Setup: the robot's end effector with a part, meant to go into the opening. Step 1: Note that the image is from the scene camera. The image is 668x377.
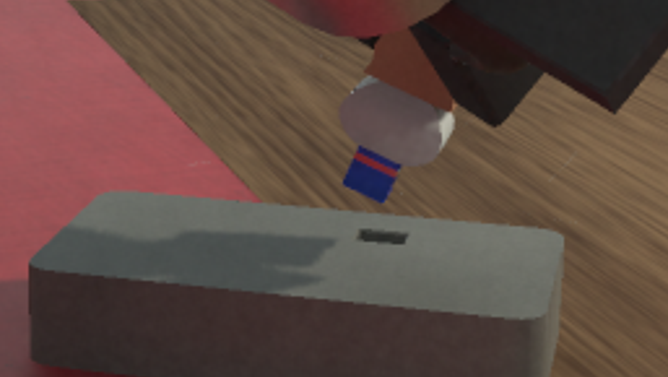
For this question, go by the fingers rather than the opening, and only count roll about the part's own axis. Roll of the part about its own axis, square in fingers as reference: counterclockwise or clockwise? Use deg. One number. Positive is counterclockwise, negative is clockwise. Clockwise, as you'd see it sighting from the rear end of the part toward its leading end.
28

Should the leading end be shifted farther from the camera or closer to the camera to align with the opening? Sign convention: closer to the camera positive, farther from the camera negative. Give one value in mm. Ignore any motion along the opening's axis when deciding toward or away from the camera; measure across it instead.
-1.8

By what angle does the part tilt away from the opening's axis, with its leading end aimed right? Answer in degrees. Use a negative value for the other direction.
-21

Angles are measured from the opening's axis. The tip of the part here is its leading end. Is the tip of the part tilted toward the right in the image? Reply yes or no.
no

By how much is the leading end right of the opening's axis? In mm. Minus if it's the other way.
-3.1

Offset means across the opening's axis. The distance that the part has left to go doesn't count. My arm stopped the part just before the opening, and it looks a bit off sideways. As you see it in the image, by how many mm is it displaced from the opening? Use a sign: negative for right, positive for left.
+3.1 mm

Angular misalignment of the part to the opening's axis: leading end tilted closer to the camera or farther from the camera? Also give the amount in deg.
3° farther
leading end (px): x=365, y=190
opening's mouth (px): x=380, y=236
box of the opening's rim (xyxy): [353, 229, 407, 244]
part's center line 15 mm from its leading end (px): x=397, y=119
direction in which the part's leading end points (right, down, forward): [-0.36, 0.90, 0.26]
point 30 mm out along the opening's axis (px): x=385, y=80
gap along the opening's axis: 9.3 mm
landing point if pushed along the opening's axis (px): x=363, y=238
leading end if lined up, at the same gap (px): x=382, y=188
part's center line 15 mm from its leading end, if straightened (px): x=367, y=111
